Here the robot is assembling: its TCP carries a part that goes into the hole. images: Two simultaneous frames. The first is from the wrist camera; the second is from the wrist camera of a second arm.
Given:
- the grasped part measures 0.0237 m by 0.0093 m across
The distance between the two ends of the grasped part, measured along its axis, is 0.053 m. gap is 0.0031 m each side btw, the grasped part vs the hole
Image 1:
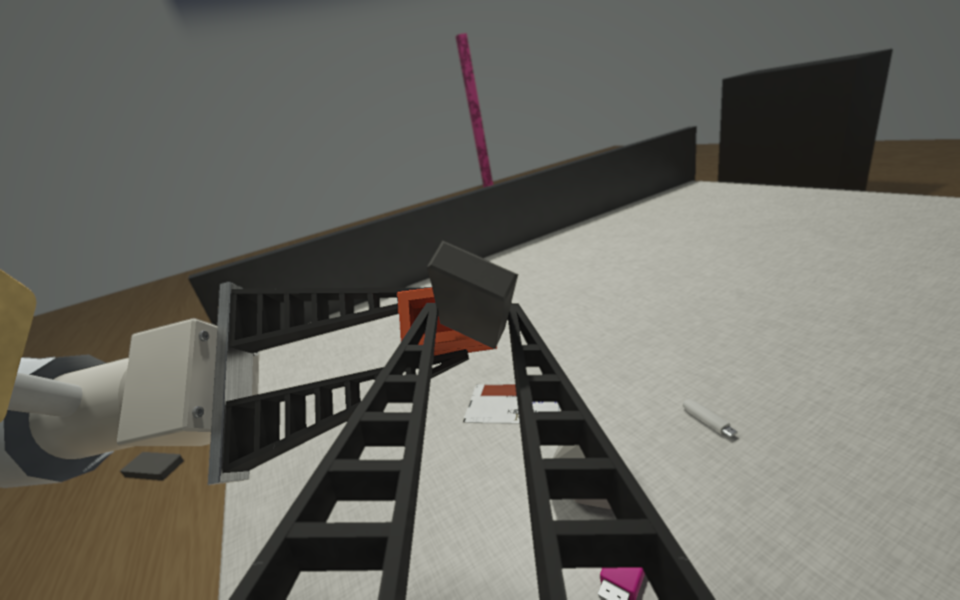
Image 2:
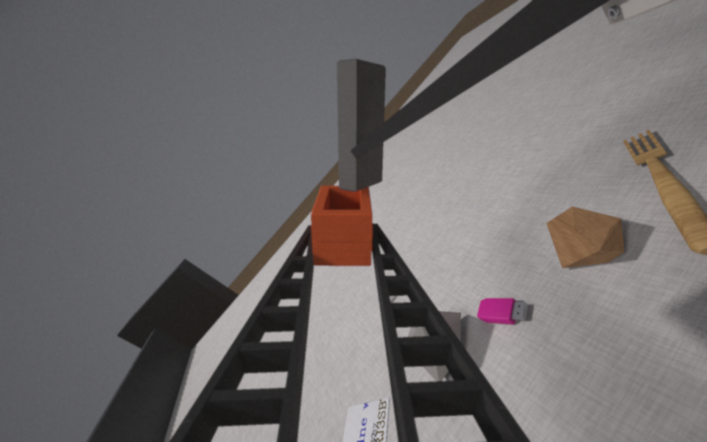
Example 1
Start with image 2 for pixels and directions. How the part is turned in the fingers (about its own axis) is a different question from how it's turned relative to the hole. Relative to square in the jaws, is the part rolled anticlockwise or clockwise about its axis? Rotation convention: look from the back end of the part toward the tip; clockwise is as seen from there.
clockwise

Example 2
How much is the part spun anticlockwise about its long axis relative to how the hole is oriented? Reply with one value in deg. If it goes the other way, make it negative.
-33

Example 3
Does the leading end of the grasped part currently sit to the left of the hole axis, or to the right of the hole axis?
right

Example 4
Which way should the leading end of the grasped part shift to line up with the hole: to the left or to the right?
left

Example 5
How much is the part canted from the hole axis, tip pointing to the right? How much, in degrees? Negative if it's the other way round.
0

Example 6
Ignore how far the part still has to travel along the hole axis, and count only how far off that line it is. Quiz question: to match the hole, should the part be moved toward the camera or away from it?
Toward it

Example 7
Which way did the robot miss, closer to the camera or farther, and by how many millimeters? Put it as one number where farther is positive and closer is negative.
+9.9 mm

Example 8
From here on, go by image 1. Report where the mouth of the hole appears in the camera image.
x=446, y=312

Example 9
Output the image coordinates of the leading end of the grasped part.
x=472, y=326

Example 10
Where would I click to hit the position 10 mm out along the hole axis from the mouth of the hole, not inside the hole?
x=443, y=304

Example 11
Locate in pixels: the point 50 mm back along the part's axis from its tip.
x=472, y=273

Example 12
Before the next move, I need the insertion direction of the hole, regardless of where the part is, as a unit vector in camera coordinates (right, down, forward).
[0.04, 0.37, 0.93]

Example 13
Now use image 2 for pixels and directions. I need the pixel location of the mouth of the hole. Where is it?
x=343, y=197

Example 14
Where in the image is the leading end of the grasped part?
x=361, y=186

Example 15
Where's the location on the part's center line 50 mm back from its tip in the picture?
x=362, y=69

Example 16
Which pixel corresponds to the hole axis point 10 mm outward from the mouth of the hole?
x=343, y=176

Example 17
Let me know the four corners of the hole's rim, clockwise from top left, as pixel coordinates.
x=329, y=187, x=360, y=188, x=361, y=210, x=322, y=209

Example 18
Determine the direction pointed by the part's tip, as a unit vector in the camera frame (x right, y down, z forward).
[0.00, 0.95, 0.33]

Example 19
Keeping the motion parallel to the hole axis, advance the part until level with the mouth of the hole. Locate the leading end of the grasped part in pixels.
x=361, y=191

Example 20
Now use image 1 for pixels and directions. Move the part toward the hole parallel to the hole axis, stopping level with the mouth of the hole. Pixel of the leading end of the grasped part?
x=473, y=328

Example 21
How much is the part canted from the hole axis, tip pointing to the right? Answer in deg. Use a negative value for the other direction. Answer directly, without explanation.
-3
